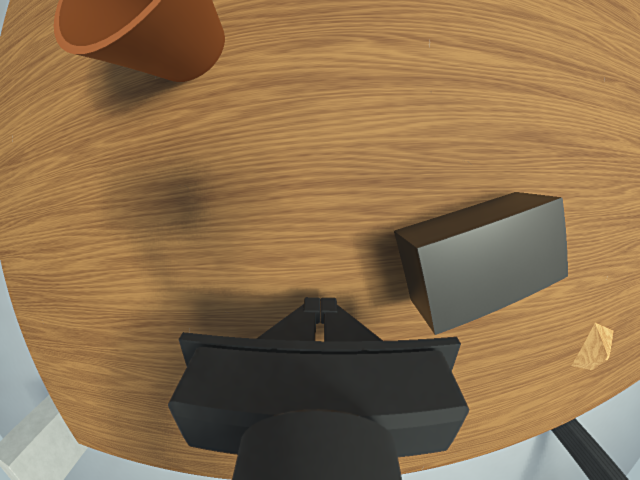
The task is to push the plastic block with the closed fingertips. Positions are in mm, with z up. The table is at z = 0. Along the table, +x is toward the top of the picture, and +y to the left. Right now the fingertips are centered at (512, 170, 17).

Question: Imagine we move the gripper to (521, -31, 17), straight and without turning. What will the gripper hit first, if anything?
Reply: The plastic block

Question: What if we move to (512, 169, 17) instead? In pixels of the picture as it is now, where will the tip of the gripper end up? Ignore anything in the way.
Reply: (322, 303)

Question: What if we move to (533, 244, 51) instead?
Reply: (160, 285)
